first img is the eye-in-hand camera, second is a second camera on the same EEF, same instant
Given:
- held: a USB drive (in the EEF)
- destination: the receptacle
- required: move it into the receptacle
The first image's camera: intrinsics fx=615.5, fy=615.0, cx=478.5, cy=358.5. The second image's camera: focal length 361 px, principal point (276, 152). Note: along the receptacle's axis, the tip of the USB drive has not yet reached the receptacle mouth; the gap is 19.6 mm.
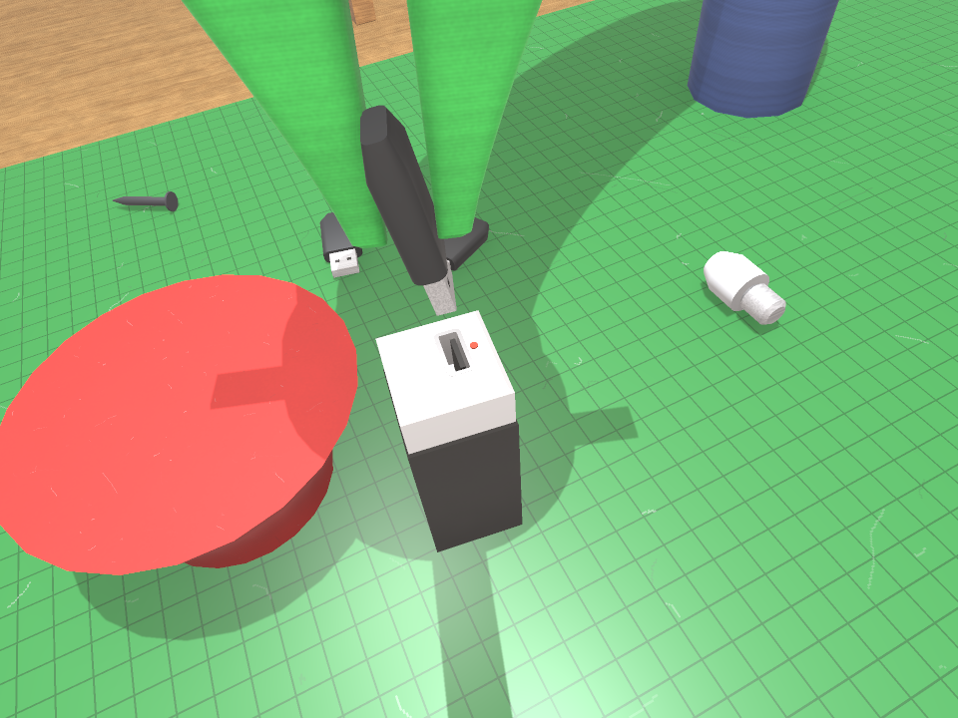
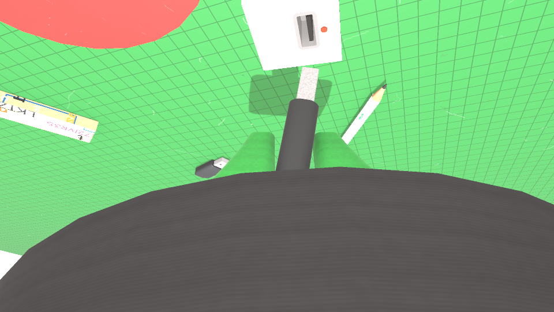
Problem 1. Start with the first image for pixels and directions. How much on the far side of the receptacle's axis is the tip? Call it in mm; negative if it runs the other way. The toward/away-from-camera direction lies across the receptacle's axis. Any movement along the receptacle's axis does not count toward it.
0
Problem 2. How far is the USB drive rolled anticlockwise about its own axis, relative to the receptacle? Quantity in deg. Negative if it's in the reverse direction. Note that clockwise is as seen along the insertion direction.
-11
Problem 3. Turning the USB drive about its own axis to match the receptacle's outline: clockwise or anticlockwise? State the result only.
Anticlockwise
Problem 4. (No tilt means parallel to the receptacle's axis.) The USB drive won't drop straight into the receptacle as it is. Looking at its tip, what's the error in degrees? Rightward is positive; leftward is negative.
+10°
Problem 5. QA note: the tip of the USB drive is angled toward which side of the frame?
Right
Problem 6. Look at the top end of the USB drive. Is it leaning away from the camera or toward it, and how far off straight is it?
Toward the camera, 2 degrees
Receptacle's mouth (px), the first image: (453, 351)
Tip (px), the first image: (444, 293)
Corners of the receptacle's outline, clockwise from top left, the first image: (438, 336), (456, 331), (470, 367), (451, 372)
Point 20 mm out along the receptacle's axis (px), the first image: (444, 293)
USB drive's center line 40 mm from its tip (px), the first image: (379, 137)
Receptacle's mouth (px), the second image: (307, 31)
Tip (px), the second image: (309, 81)
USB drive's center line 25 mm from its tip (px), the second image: (294, 161)
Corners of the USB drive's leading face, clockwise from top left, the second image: (302, 65), (319, 68), (315, 95), (299, 93)
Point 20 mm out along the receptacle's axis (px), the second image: (309, 82)
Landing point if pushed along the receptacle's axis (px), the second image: (307, 31)
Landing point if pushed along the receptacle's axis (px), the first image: (453, 351)
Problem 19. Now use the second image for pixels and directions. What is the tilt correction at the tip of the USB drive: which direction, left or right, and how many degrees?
Left, 10°
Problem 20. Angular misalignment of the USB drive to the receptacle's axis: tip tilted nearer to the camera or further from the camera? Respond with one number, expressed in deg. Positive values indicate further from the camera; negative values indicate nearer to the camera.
-1
